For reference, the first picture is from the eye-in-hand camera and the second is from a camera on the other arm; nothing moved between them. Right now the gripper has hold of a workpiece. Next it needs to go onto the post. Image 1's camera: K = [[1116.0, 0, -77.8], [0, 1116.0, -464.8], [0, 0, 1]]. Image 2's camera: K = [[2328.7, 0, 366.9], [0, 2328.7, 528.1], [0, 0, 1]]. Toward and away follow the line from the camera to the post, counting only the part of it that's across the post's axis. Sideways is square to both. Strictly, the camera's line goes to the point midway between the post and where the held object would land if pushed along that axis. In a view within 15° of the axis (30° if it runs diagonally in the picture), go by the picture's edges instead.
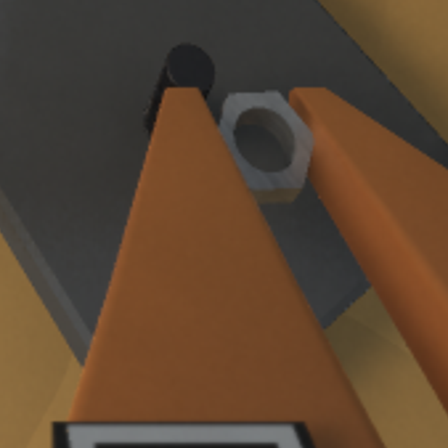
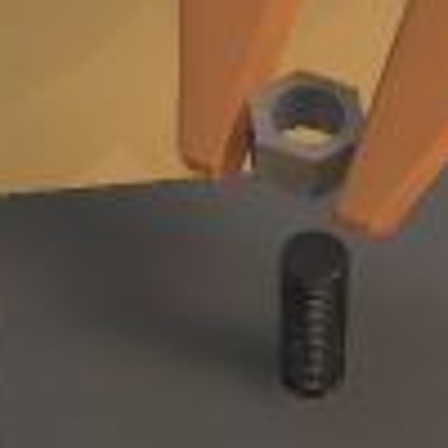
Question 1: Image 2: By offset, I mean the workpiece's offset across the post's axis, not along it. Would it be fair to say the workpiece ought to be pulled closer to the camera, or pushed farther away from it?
pulled
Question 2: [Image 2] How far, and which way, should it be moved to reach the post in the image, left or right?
1 mm right
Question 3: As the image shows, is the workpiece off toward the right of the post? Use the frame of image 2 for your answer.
No
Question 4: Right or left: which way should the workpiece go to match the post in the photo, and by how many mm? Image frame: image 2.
Right, 1 mm
